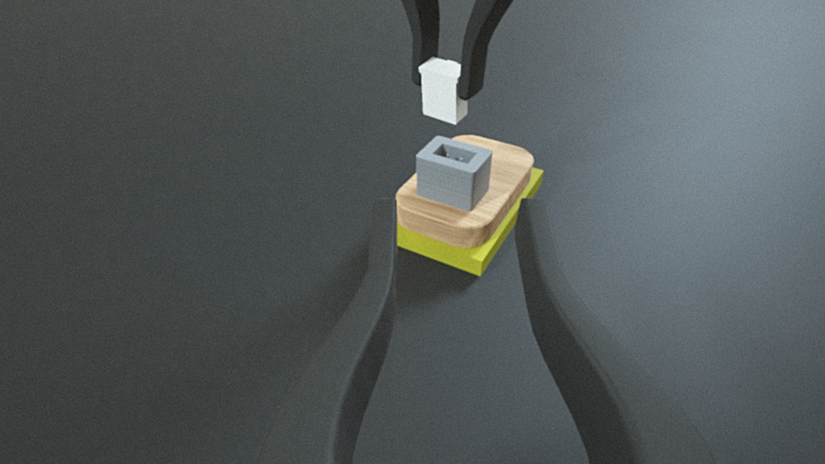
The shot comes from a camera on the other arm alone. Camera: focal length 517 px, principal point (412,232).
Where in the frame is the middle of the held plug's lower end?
(445,114)
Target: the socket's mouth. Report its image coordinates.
(454,153)
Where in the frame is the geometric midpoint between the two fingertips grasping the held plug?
(446,89)
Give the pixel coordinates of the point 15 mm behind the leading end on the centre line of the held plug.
(444,79)
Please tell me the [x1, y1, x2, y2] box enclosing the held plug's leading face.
[423, 104, 467, 125]
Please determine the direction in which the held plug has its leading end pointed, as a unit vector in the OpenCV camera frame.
[0.06, 0.71, 0.71]
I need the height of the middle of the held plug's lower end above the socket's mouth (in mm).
13.6
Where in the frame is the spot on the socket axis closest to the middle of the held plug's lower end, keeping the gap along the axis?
(456,122)
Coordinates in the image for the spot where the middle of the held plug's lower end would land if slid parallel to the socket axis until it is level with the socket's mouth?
(444,144)
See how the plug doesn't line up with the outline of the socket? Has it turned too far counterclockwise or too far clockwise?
clockwise
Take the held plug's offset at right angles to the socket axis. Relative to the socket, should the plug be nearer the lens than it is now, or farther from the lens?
Nearer
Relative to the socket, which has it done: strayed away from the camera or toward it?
away
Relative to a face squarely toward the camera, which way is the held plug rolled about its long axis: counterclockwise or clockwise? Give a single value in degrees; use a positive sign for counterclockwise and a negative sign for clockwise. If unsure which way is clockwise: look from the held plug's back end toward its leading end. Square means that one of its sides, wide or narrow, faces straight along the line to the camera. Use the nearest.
-33
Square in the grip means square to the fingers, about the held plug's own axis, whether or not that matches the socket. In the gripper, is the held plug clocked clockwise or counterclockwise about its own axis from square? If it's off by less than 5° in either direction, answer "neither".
neither
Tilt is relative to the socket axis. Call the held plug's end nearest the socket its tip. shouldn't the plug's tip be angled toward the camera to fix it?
yes
